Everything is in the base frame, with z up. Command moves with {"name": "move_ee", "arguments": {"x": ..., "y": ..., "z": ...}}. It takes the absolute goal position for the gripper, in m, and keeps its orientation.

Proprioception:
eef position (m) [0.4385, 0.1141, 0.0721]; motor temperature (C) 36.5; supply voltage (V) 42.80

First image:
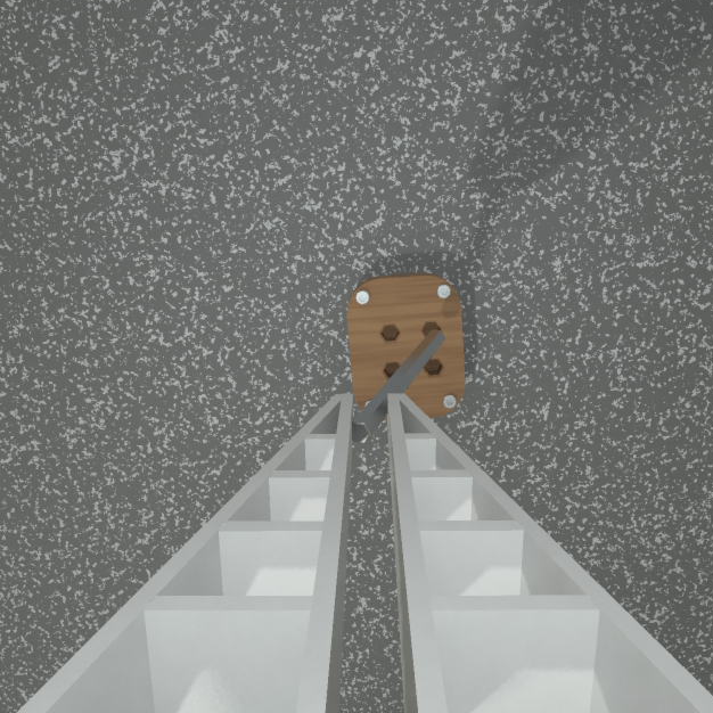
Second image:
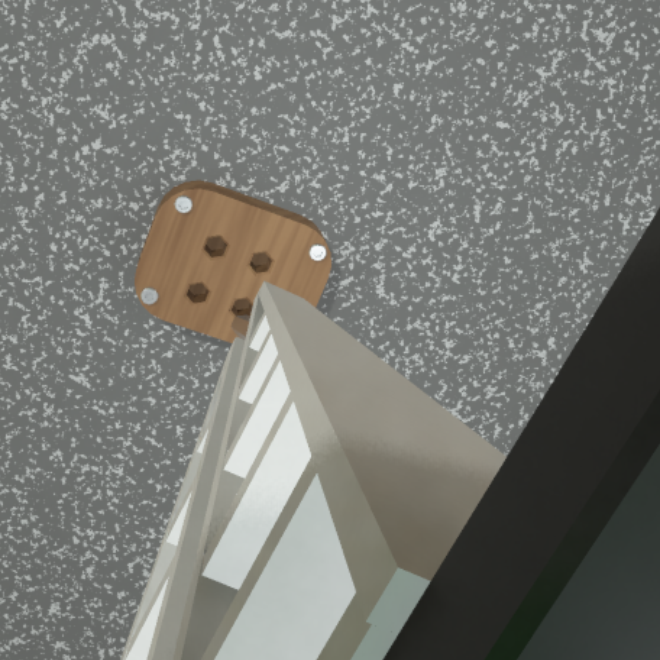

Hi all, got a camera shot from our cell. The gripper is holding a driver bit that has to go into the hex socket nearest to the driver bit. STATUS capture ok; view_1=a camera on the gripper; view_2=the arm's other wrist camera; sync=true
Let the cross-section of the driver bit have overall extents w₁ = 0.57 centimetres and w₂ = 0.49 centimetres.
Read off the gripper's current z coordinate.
0.0721
